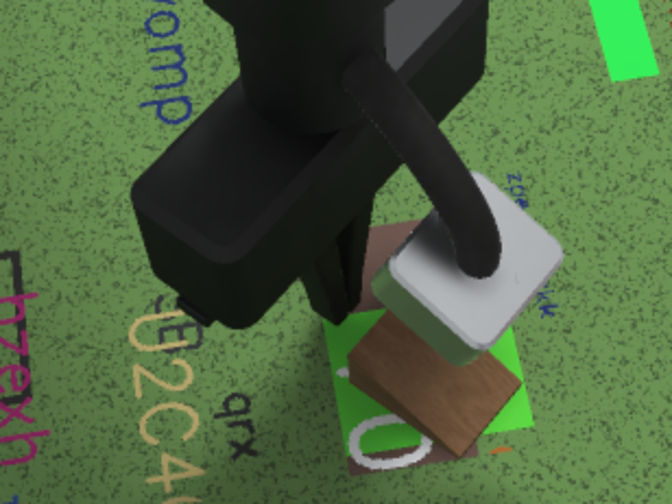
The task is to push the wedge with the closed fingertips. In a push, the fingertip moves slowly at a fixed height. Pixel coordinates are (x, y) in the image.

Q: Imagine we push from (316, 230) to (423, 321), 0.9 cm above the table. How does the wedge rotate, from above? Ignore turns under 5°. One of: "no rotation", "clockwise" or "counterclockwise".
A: clockwise
